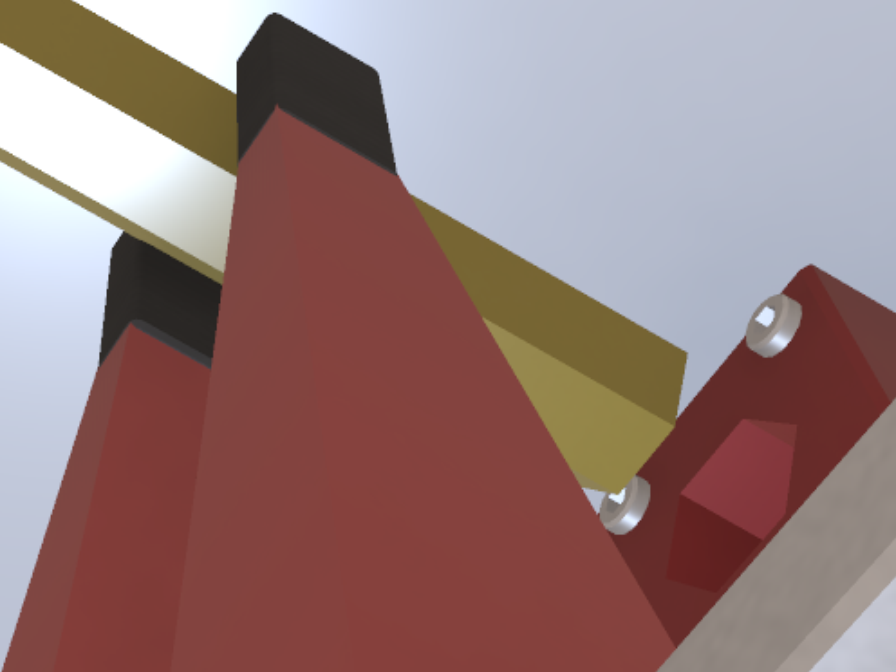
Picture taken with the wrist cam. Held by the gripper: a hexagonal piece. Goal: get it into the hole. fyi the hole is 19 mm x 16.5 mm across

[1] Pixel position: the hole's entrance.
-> (730, 503)
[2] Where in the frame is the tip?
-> (632, 420)
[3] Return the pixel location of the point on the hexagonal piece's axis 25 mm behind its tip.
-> (398, 287)
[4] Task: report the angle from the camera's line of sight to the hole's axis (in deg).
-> 63
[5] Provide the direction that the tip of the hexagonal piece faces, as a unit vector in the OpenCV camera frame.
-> [0.87, 0.49, 0.11]
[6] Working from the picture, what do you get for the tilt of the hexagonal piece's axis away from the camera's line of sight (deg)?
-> 66
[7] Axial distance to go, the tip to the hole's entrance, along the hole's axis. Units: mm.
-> 10.5 mm
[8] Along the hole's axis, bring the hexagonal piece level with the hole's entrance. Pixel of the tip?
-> (728, 475)
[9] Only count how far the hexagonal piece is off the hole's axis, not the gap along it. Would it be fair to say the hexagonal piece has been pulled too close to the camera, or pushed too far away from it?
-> pushed
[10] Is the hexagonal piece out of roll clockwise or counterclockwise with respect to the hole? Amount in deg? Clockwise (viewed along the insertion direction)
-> 0°
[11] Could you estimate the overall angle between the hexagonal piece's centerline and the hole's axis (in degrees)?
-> 0
